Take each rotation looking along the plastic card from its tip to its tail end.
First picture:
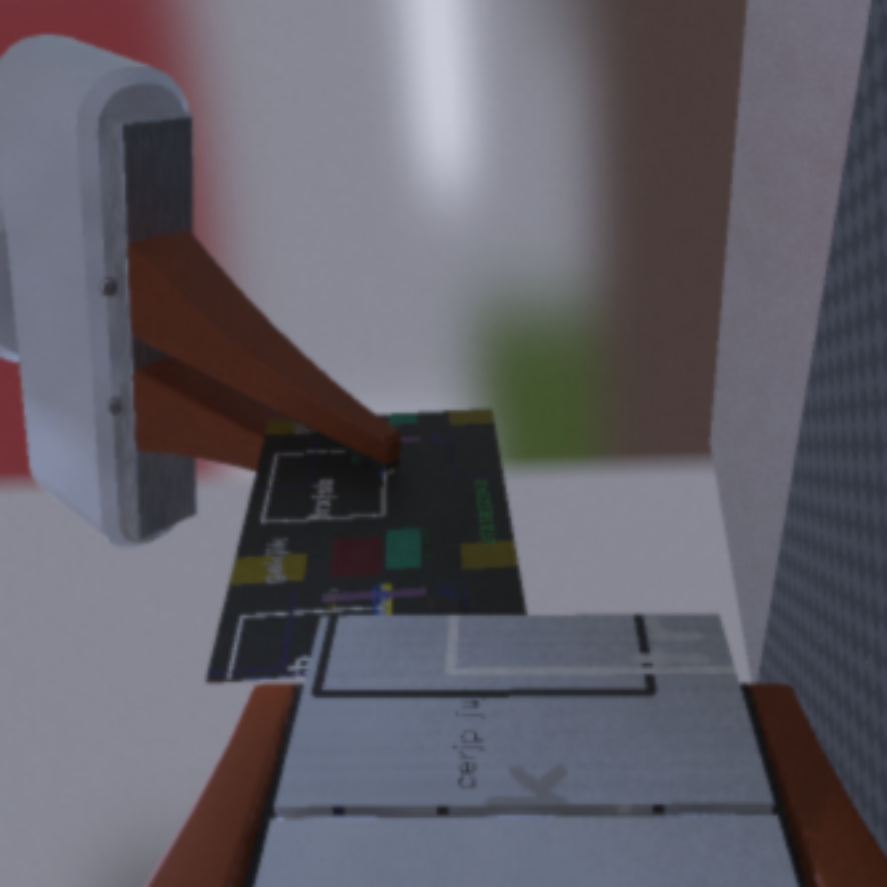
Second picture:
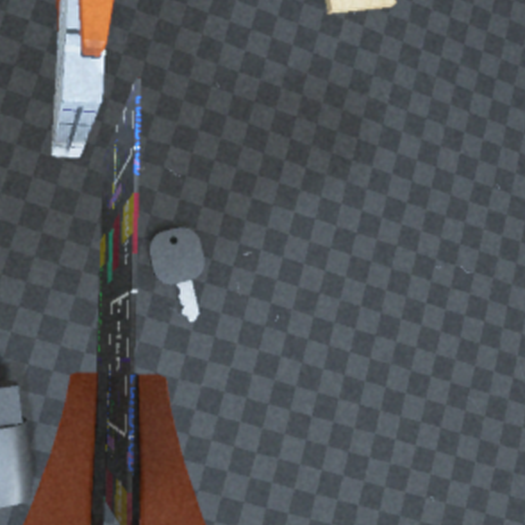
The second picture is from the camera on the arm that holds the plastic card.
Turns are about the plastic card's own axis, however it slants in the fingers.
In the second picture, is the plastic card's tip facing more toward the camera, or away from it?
Away

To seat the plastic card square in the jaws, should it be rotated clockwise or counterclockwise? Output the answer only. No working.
Clockwise
